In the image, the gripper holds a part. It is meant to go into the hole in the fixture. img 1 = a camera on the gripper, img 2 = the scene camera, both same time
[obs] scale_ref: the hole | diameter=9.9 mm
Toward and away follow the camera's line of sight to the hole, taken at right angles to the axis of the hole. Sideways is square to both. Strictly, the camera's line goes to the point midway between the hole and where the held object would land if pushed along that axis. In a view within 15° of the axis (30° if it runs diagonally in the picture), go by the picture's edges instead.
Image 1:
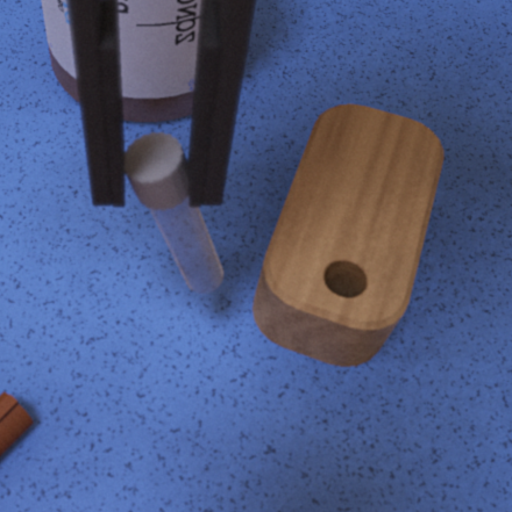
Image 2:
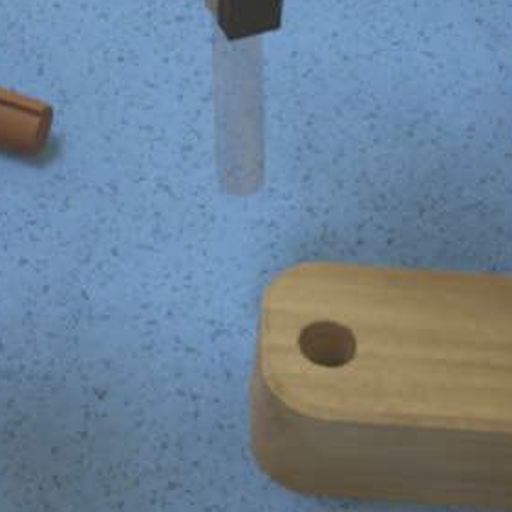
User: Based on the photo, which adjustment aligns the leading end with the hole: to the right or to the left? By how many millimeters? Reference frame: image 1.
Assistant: right, 29.8 mm
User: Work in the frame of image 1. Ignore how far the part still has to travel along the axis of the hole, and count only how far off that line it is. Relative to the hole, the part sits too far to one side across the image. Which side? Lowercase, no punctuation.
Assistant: left
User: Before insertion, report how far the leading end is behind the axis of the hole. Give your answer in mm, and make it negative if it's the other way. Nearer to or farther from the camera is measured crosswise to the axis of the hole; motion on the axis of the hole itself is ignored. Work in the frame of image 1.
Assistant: -14.2
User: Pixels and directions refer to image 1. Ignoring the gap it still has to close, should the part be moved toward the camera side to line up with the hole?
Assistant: No
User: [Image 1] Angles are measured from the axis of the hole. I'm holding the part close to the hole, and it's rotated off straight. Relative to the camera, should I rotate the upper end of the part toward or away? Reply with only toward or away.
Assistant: away
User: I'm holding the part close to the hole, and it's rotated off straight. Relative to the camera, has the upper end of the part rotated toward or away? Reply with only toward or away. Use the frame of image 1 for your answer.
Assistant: toward
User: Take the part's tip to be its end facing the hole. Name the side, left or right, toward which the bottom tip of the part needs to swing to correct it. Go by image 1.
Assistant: left
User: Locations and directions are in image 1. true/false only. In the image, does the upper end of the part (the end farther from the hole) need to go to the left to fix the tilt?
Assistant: false
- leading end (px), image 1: (205, 278)
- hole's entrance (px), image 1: (345, 278)
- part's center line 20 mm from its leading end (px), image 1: (185, 232)
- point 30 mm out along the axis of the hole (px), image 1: (381, 203)
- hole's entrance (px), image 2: (327, 342)
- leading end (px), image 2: (241, 184)
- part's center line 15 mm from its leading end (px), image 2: (239, 111)
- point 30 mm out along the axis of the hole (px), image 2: (350, 224)
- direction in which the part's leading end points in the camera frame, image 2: [0.05, 0.87, 0.50]
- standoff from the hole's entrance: 5.8 mm
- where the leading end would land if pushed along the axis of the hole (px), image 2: (238, 206)
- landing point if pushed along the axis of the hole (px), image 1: (203, 290)
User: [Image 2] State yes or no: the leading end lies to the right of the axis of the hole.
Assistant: no
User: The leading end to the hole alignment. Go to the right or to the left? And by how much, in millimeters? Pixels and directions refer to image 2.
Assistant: right, 19.0 mm
